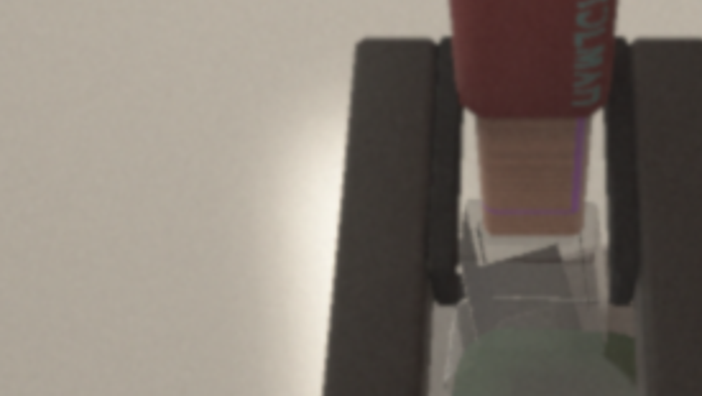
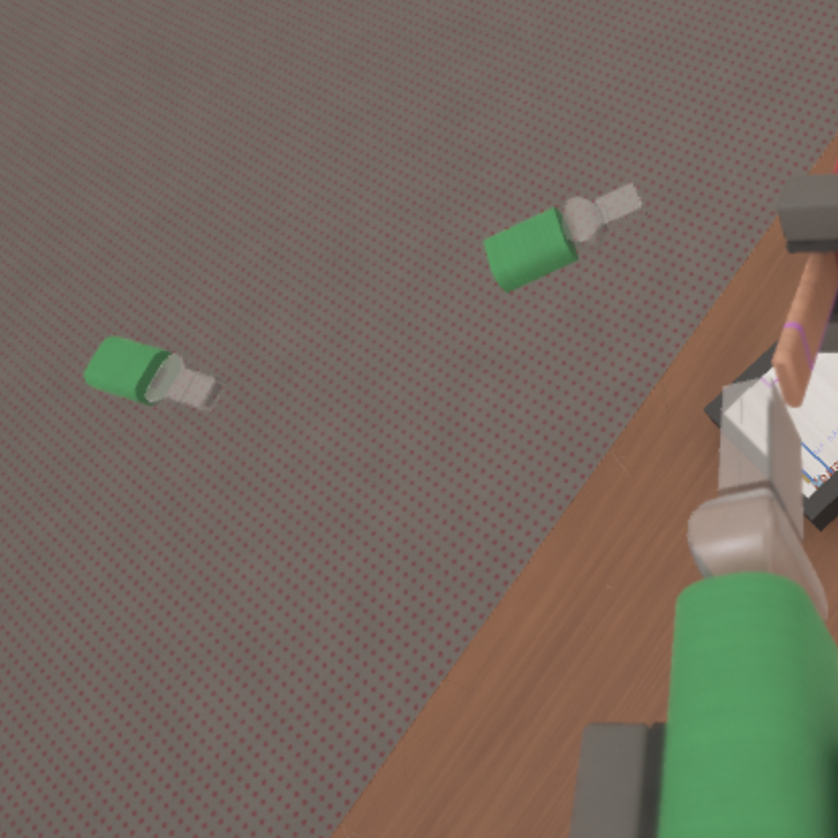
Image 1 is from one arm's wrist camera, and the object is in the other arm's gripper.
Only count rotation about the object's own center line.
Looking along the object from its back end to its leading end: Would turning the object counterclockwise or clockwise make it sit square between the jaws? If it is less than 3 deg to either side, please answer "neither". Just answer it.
clockwise
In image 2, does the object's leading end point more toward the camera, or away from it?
away
